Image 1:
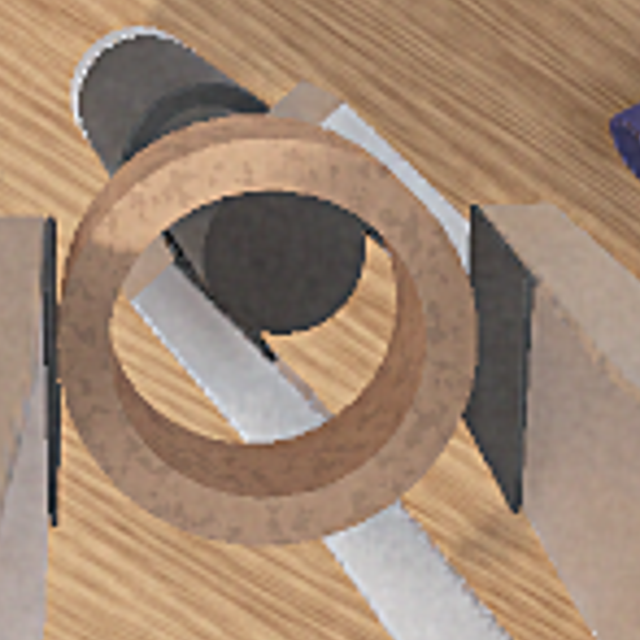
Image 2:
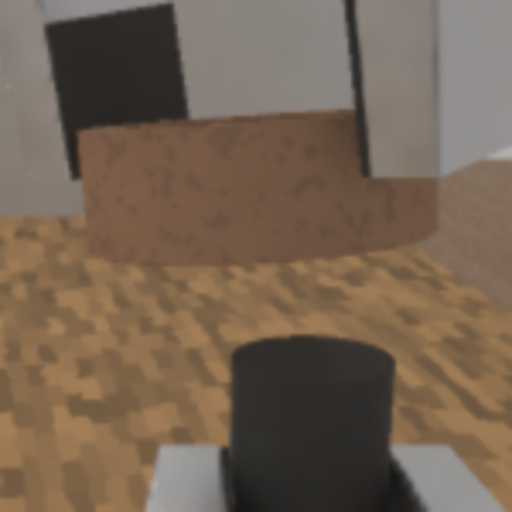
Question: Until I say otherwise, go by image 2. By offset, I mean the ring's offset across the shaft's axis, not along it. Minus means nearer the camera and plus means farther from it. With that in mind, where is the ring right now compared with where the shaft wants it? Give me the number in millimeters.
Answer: +2.4 mm
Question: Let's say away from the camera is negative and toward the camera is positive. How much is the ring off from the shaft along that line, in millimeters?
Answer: -2.4 mm
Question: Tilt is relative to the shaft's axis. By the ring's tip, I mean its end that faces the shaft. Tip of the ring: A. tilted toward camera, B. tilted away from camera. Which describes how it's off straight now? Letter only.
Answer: A
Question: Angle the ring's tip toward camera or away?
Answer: away
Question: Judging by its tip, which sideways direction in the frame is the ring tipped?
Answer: Right
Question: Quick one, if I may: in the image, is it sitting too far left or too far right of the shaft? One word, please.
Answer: left
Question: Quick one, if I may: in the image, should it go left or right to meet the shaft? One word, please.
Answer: right
